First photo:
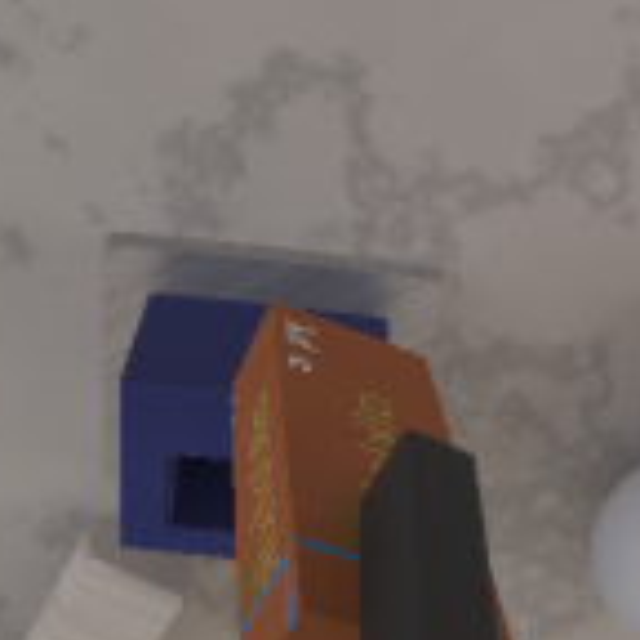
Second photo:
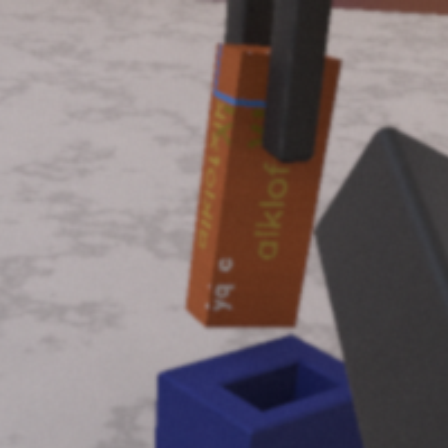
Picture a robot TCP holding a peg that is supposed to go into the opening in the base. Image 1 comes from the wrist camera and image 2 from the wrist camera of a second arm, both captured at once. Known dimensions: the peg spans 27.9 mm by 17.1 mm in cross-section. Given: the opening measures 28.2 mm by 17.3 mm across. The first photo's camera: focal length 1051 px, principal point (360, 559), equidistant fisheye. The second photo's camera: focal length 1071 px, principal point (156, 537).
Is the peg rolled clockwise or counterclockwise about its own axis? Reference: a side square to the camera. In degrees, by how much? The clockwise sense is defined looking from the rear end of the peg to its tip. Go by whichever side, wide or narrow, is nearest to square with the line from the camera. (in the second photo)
24.6° counterclockwise
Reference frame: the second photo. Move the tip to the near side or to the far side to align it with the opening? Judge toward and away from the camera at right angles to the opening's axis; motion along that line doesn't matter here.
near side
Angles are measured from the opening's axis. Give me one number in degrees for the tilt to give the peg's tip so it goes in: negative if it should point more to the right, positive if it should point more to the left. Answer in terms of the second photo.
-3.0°
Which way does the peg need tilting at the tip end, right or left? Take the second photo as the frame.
Right
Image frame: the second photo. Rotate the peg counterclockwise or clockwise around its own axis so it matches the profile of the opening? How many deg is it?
18.1° counterclockwise
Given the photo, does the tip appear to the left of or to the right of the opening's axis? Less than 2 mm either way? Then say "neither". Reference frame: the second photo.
left
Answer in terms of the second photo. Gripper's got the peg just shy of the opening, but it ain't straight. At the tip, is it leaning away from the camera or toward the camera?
Toward
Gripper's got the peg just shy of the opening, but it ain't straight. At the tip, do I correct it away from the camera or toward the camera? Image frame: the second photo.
Away
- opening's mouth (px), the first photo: (242, 500)
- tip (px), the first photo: (329, 370)
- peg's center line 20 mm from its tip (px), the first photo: (340, 438)
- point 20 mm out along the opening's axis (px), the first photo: (233, 574)
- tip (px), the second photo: (240, 318)
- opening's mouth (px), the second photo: (281, 383)
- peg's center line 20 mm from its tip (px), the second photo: (250, 249)
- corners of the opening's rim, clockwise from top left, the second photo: (220, 383), (299, 359), (343, 383), (262, 410)
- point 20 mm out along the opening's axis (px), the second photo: (290, 312)
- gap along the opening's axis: 4 mm
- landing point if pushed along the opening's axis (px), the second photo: (239, 329)
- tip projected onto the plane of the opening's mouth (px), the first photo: (329, 359)
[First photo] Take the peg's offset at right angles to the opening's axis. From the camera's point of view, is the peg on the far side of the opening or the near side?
The near side
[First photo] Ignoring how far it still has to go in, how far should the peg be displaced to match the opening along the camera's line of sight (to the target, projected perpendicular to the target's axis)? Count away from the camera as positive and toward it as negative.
+33 mm
